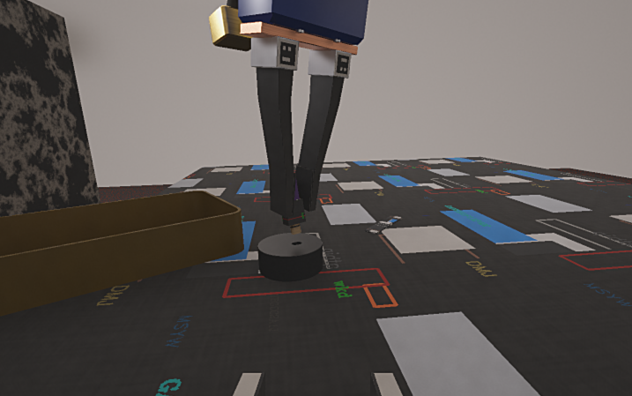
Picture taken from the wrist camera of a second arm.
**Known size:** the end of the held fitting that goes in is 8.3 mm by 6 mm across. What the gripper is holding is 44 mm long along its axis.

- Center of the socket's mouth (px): (296, 243)
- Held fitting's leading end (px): (296, 233)
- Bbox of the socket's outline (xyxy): [291, 241, 301, 245]
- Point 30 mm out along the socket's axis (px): (295, 207)
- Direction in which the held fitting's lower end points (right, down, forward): [0.15, 0.97, 0.17]
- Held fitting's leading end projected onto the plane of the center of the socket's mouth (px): (296, 243)
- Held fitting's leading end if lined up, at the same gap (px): (296, 233)
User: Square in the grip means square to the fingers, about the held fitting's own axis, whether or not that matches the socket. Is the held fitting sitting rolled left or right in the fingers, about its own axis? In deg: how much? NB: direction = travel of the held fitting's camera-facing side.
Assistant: Can't tell exactly from this view: probably between 53° left and 8° left. I'd look again from closer, or from another side.
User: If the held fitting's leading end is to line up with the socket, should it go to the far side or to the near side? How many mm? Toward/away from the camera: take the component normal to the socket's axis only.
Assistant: Can't tell exactly from this view: somewhere between 3.0 mm to the near side and 7.0 mm to the far side. A closer look or another angle would help.
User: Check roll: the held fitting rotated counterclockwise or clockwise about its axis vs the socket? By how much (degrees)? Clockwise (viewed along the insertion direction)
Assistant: Can't tell exactly from this view: probably between 18° clockwise and 27° counterclockwise. A closer look or another angle would help.
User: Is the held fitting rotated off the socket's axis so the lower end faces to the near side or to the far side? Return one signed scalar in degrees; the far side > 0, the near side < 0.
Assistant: -6
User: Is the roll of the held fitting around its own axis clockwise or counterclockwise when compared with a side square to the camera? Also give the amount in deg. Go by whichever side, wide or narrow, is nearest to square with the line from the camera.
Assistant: Can't tell exactly from this view: probably between 16° counterclockwise and 62° counterclockwise. I'd look again from closer, or from another side.
